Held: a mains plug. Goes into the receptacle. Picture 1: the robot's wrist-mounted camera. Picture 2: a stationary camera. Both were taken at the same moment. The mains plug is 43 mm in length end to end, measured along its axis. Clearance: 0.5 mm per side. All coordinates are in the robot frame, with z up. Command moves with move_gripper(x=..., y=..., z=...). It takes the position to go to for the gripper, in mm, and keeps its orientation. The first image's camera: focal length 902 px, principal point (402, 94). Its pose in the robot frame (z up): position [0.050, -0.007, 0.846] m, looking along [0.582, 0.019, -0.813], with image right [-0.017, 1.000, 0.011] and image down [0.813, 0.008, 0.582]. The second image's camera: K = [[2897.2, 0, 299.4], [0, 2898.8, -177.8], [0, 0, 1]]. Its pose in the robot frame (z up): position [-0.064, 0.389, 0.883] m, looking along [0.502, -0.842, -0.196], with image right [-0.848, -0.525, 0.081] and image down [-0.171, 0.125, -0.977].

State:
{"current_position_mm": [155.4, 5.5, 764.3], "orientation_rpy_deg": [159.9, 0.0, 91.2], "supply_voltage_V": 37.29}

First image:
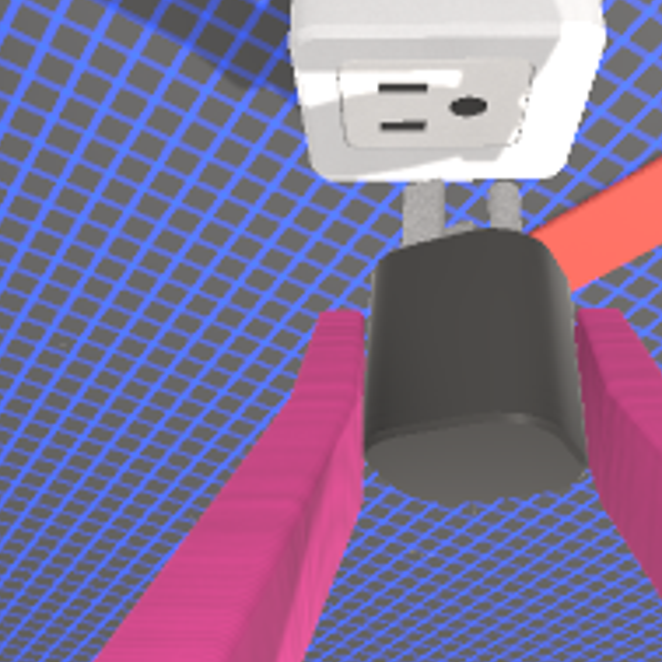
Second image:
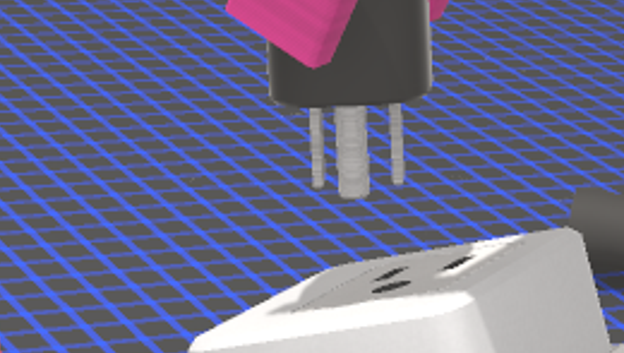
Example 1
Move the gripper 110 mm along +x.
move_gripper(x=265.4, y=5.5, z=764.3)
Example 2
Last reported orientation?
[159.9, 0.0, 91.2]
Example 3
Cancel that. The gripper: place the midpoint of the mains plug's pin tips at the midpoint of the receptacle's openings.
move_gripper(x=147.7, y=-0.1, z=750.3)
